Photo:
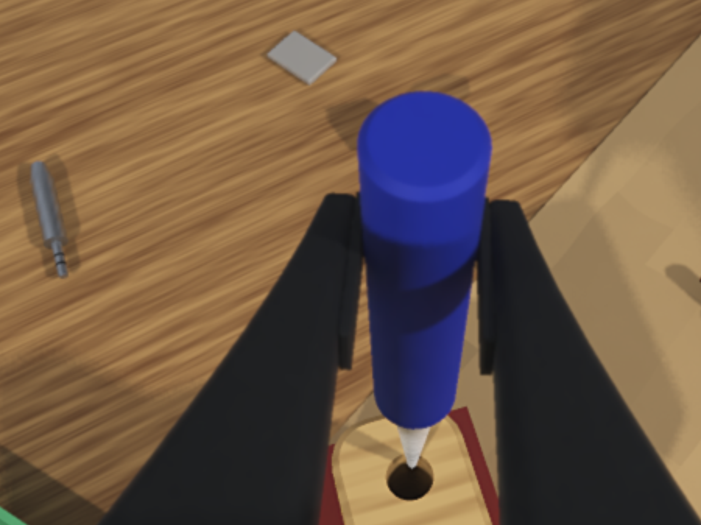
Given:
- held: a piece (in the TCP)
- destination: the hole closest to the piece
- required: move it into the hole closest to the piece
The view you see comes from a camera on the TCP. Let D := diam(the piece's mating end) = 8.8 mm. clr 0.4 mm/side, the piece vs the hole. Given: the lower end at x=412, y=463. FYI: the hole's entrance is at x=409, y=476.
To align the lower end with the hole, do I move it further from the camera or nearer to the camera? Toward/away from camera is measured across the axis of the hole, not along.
nearer

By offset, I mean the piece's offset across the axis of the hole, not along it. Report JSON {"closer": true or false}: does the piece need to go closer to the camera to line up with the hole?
{"closer": true}
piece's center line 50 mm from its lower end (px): x=415, y=369
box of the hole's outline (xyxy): [385, 453, 433, 500]
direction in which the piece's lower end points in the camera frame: [-0.03, 0.48, 0.88]
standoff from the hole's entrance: 0.1 mm
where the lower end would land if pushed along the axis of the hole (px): x=412, y=463
